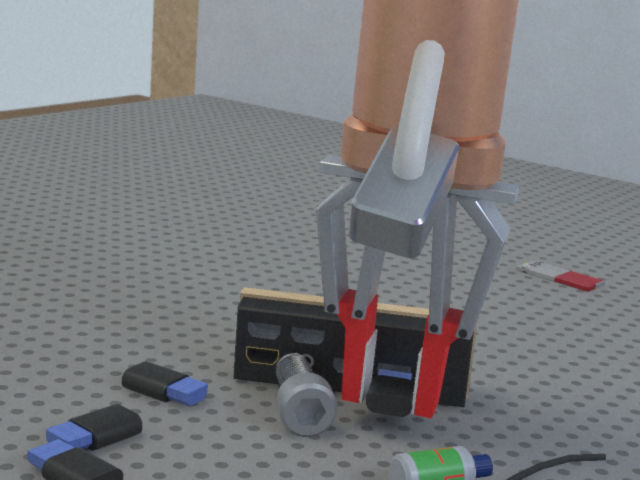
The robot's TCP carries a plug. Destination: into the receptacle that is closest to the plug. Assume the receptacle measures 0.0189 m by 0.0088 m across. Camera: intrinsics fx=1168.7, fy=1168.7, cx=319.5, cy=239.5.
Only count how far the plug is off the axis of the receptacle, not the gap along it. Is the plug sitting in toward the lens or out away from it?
out
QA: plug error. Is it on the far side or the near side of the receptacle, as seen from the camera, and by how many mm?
Far side, 1.4 mm
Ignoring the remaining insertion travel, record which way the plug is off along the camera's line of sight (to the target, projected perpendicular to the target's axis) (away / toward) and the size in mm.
Away, 1.4 mm
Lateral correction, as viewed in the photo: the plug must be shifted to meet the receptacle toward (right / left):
Left
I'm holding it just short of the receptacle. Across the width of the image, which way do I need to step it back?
To the left.
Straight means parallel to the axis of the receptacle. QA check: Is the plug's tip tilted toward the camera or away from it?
The tip is tilted 4° away from the camera.
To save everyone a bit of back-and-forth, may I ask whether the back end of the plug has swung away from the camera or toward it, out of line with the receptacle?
Toward
